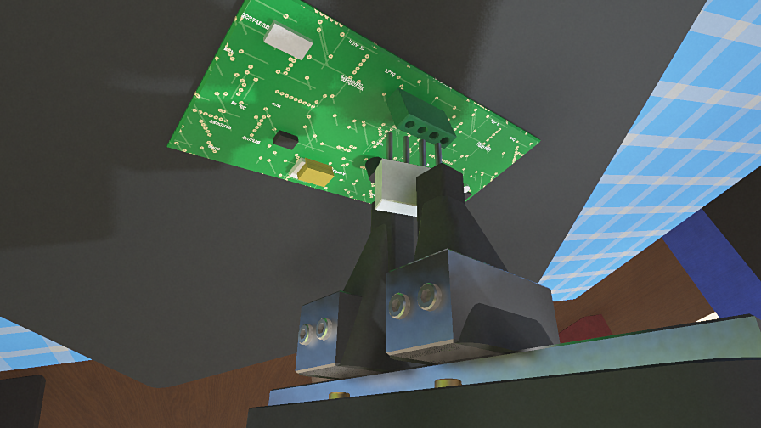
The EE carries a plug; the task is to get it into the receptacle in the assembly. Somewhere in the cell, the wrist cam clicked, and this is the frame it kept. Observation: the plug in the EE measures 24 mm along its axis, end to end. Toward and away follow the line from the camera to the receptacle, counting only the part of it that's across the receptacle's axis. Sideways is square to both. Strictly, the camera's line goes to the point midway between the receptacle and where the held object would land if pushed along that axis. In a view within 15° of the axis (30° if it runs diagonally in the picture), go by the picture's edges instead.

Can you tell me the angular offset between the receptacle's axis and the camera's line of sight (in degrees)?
50°

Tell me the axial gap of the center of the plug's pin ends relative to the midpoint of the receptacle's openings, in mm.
2.1 mm

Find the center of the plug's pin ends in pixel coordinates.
(414, 139)

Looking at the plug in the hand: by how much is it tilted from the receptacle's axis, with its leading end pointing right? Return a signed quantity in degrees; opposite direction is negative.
17

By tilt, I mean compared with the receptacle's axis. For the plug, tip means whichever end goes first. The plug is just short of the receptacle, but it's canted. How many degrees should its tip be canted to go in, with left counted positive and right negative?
+17°

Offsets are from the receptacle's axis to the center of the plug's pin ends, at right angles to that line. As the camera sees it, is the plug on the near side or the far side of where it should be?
the near side

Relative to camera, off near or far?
Near

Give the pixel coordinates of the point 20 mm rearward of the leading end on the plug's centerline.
(415, 198)

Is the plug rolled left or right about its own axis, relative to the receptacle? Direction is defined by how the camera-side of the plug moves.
Left

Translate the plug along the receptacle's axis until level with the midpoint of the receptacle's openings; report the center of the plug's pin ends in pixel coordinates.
(411, 134)

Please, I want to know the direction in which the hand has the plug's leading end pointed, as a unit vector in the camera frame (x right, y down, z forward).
[0.01, -0.89, 0.46]

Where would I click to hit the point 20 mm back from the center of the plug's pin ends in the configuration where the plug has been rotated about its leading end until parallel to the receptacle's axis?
(435, 192)

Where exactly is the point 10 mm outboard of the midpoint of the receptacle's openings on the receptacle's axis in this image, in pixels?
(438, 157)

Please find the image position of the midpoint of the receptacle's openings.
(427, 133)

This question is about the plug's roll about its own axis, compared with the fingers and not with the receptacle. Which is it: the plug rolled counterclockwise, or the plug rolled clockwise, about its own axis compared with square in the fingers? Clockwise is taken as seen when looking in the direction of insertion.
Counterclockwise

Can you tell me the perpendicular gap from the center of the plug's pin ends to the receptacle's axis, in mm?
5.1 mm
